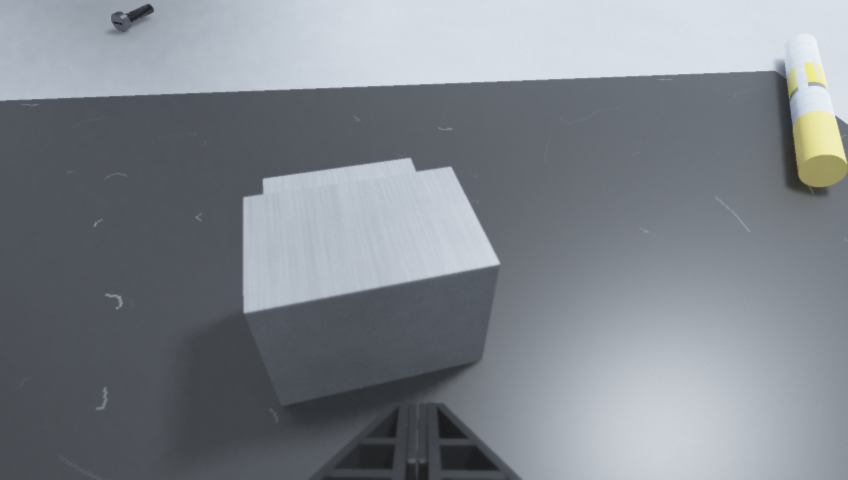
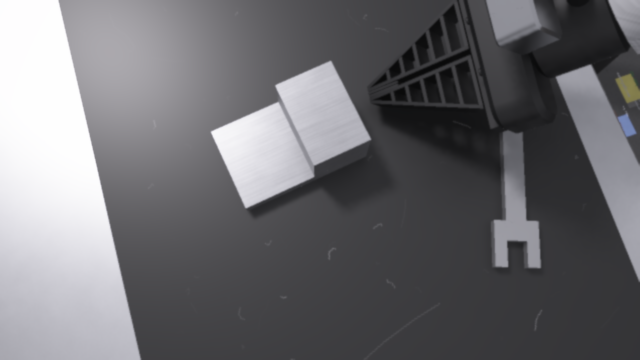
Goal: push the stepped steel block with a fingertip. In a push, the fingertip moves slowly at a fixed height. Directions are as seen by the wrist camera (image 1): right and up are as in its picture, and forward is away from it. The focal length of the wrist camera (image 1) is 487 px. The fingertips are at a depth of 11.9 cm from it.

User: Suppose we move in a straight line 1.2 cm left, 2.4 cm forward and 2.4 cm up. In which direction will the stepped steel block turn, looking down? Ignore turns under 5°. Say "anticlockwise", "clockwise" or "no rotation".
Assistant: no rotation

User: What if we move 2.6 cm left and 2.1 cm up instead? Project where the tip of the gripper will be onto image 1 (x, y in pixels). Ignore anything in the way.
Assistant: (311, 342)

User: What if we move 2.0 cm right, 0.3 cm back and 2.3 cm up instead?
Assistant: (501, 339)

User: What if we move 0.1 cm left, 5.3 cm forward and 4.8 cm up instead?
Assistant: (415, 236)

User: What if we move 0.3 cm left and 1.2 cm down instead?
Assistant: (407, 477)
